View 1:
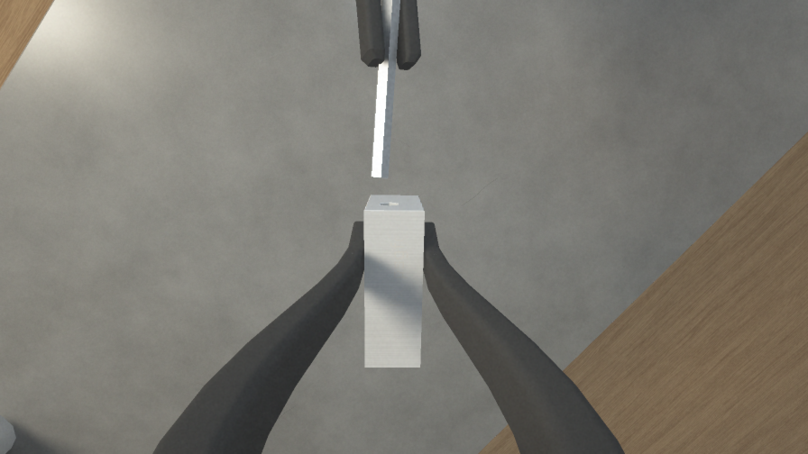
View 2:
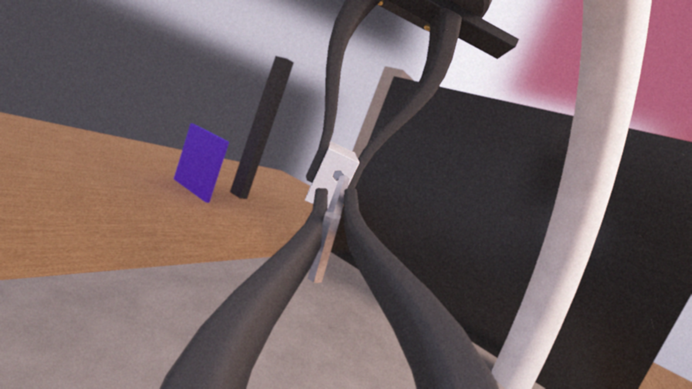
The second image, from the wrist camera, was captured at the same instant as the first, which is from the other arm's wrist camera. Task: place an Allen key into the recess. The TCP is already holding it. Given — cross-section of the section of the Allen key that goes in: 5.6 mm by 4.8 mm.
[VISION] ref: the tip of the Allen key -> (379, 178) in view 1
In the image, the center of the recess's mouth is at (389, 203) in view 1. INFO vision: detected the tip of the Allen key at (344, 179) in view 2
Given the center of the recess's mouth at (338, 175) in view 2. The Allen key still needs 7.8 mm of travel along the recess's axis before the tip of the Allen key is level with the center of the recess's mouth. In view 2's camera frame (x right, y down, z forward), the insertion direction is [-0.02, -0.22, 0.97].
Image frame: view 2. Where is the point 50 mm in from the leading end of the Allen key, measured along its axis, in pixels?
(333, 214)

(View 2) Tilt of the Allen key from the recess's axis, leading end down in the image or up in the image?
up

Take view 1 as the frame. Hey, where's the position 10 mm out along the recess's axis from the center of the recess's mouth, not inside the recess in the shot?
(389, 170)

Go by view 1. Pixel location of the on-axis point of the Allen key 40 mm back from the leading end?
(388, 36)

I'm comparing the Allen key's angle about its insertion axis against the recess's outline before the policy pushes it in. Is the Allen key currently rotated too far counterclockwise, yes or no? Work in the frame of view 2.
Yes.

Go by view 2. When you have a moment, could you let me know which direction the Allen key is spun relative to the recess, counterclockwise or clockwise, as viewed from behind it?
Counterclockwise

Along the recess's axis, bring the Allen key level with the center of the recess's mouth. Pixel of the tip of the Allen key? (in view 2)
(343, 177)

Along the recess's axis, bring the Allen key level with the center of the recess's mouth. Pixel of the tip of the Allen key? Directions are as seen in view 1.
(379, 204)

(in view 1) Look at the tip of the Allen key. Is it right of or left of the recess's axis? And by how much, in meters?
left, 0.003 m

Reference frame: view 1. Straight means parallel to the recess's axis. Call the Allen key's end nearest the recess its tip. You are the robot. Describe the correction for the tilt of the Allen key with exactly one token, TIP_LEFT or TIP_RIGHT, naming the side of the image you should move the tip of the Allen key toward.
TIP_RIGHT

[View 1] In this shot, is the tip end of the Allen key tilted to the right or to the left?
It's tilted to the left.
